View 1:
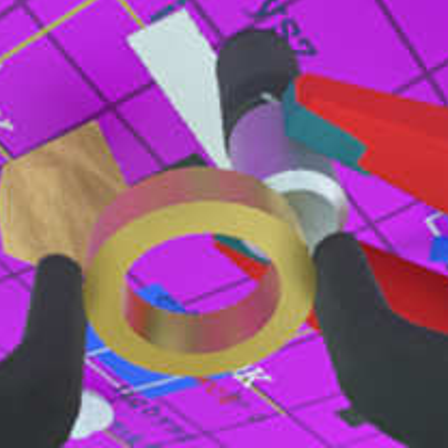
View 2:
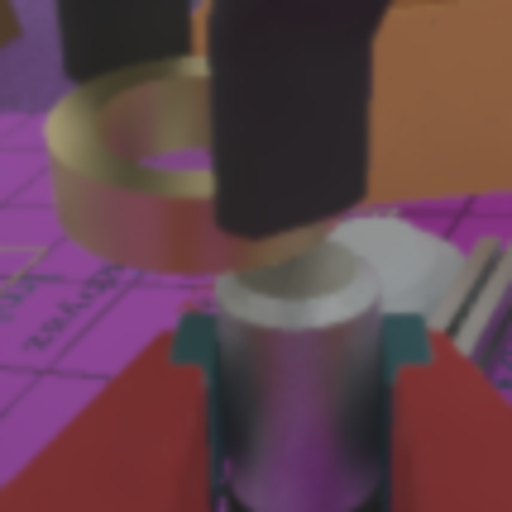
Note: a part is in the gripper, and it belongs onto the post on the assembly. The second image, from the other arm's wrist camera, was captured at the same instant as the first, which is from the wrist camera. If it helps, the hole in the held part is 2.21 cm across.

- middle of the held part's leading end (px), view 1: (196, 258)
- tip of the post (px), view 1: (295, 225)
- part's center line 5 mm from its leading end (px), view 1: (198, 278)
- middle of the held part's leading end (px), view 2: (203, 196)
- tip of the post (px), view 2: (297, 266)
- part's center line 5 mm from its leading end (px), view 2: (201, 156)
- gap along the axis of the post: 2.6 mm
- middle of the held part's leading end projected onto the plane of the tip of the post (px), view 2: (205, 216)
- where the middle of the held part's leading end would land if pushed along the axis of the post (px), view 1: (195, 248)

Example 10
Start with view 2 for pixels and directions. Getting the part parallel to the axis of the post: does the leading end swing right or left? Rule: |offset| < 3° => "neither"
neither

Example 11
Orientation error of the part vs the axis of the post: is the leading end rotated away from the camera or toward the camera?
away

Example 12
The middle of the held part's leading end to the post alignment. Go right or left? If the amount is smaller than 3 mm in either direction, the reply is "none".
right

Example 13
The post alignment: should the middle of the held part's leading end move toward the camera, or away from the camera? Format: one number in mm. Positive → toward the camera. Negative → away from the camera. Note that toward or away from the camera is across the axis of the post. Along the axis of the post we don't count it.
11.9

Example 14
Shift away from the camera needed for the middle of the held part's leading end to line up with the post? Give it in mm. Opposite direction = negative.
-11.9

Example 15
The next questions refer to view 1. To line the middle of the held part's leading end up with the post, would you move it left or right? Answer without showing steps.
right

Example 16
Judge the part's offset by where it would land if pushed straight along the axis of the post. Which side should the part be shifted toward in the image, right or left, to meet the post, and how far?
Right, 15.1 mm
